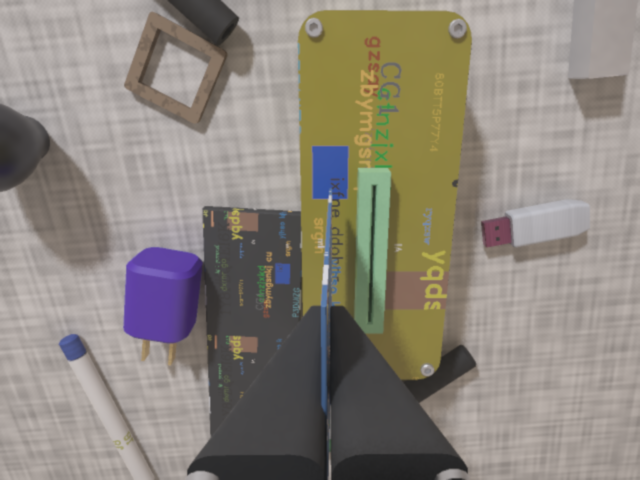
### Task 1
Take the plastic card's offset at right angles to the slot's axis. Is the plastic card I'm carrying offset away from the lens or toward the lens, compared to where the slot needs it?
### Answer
It's offset toward the lens.
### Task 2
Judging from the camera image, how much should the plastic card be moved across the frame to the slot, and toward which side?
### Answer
15.2 mm toward the right
